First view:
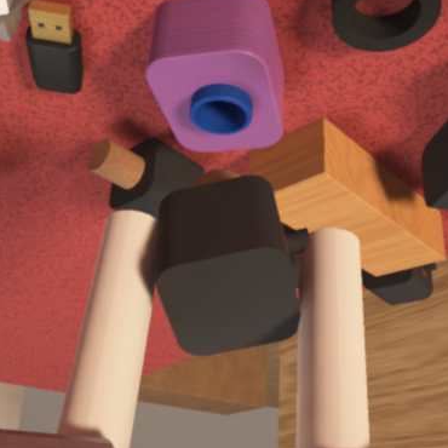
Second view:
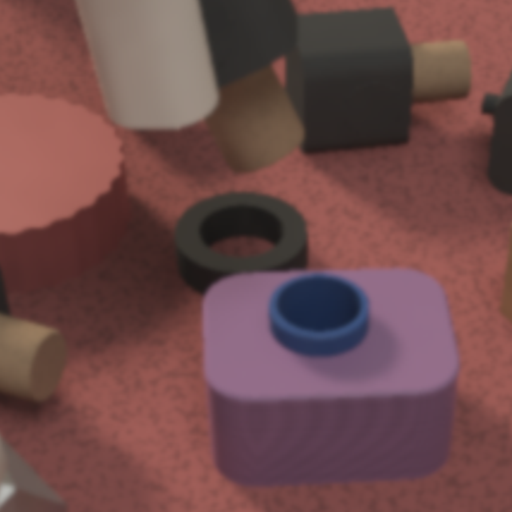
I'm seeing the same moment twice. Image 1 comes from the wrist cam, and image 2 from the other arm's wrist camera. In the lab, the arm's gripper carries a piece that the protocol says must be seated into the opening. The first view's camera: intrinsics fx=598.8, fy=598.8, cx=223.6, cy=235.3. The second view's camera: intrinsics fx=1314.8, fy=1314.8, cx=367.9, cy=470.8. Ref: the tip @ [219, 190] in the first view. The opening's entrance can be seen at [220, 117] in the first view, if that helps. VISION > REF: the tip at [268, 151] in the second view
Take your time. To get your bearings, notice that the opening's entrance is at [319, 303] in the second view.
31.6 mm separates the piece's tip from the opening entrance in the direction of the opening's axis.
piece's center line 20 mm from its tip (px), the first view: [224, 235]
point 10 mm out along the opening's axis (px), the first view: [218, 144]
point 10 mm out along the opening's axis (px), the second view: [319, 262]
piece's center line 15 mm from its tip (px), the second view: [228, 74]
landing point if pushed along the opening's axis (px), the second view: [271, 292]
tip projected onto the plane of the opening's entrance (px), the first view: [226, 97]

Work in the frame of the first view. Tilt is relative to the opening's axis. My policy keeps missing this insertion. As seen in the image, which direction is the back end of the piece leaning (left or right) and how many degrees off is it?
Right, 6 degrees

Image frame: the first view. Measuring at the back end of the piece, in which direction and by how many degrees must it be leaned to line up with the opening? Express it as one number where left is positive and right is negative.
+6°

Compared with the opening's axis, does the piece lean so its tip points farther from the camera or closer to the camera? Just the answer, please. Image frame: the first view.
farther

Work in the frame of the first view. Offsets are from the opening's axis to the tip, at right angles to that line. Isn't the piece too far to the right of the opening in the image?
Yes

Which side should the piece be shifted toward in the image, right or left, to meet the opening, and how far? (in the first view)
Left, 1.3 mm

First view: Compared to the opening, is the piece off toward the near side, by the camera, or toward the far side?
Toward the near side, 9.6 mm.

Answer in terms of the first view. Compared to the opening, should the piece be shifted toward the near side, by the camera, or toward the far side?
Toward the far side, 9.6 mm.
